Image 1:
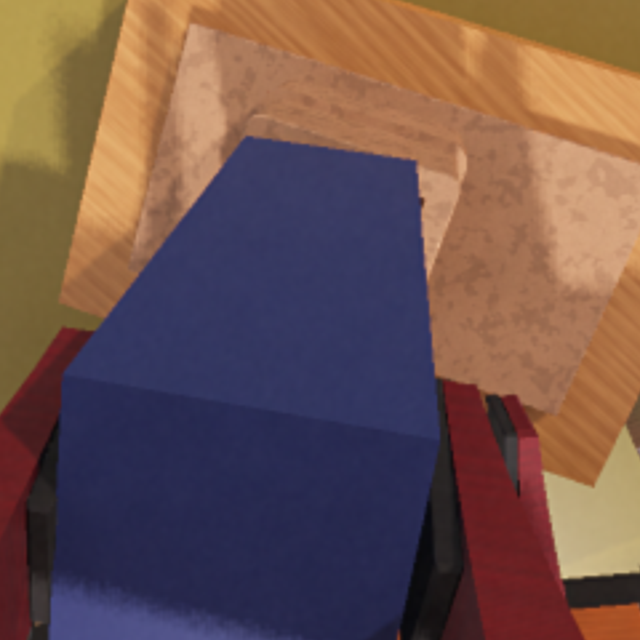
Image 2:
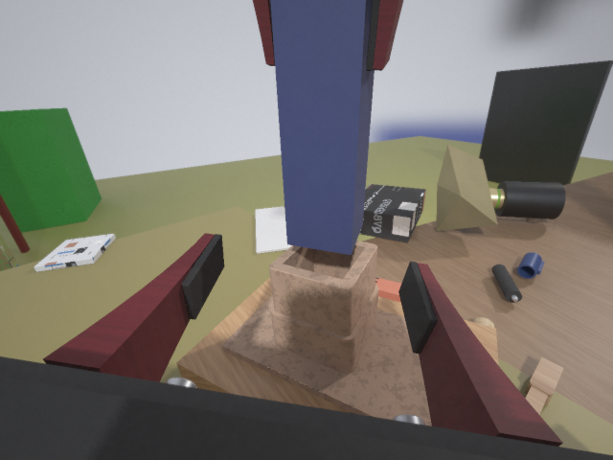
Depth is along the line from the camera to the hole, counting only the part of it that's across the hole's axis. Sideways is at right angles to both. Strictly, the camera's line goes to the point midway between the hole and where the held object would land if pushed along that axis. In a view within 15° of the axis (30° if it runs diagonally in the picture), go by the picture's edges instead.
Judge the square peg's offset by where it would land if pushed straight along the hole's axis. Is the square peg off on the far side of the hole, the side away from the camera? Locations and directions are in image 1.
No
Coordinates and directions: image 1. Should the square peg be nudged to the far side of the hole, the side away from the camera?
Yes
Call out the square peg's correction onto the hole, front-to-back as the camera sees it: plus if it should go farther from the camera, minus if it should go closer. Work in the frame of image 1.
+5.5 mm
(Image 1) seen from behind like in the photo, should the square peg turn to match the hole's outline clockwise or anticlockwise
clockwise
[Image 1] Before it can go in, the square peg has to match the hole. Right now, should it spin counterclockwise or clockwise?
clockwise
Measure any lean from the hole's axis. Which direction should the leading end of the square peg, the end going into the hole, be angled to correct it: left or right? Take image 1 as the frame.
right
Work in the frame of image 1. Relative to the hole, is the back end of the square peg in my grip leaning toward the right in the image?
Yes
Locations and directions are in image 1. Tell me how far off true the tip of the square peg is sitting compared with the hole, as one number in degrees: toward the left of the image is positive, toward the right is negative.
3°
